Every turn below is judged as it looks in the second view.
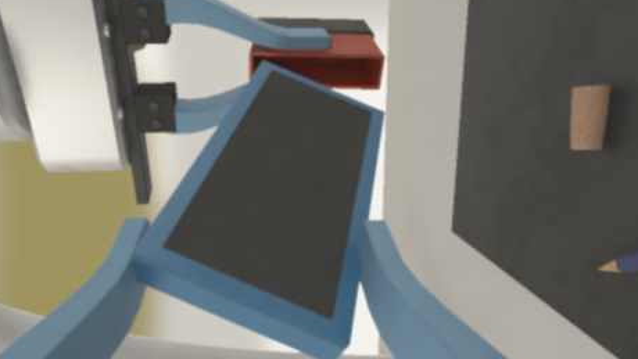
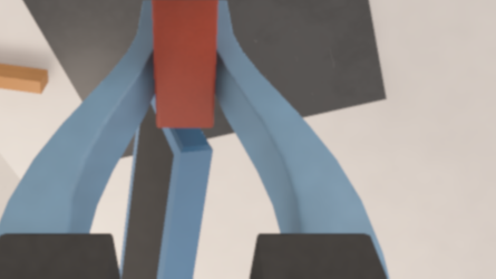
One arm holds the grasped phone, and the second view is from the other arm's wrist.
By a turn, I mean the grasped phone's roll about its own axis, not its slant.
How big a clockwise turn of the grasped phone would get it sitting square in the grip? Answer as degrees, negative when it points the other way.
+16.2
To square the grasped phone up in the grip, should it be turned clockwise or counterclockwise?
Clockwise
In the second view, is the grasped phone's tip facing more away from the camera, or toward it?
Toward
